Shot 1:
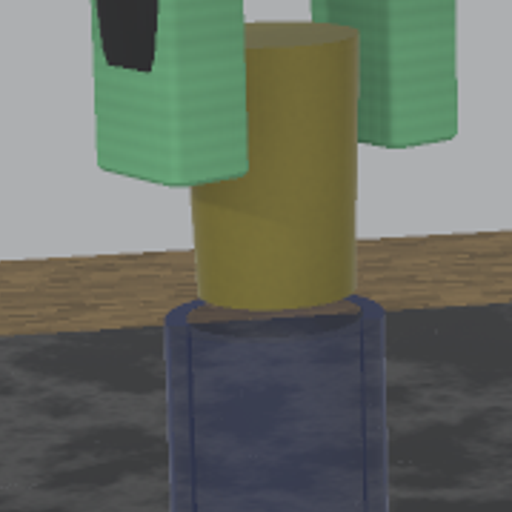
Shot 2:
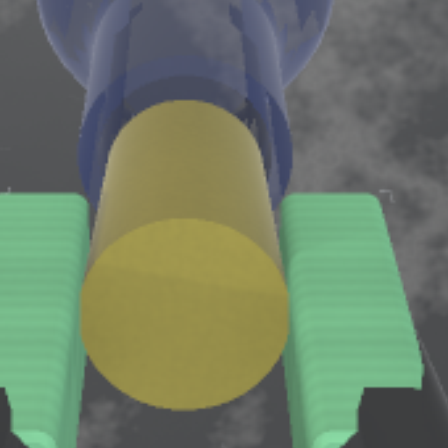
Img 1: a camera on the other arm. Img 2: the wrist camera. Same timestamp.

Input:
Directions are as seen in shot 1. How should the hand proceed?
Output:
It's lined up and straight, so push it straight in.
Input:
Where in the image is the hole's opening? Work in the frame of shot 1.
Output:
(274, 315)
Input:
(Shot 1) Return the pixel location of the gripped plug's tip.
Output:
(276, 290)
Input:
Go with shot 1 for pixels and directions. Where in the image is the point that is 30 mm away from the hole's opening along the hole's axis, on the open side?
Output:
(266, 3)
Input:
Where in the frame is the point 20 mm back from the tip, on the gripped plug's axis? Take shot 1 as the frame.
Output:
(270, 83)
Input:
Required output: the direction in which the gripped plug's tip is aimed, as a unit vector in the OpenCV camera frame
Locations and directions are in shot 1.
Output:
[0.01, 0.99, 0.17]
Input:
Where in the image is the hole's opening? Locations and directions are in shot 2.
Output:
(185, 156)
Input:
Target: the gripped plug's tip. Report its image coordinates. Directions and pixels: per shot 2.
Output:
(185, 172)
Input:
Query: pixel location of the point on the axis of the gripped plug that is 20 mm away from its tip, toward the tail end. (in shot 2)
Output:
(184, 284)
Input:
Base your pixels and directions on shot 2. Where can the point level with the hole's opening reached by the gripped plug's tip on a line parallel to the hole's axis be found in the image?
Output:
(185, 160)
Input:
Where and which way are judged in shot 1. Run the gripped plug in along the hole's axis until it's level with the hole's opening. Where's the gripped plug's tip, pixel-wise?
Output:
(277, 315)
